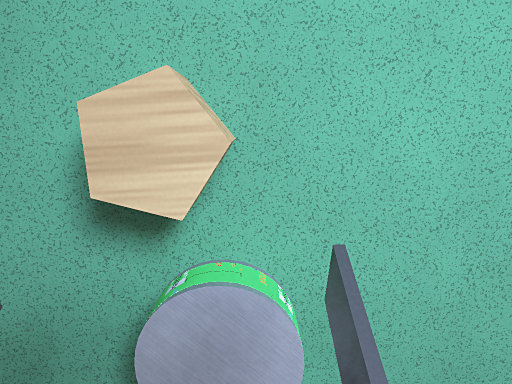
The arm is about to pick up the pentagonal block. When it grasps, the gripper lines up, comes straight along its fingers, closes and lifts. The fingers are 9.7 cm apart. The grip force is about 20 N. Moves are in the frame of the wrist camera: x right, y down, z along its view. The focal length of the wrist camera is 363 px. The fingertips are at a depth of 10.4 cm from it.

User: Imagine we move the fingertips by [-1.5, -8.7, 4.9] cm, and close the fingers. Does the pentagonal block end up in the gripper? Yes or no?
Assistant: No
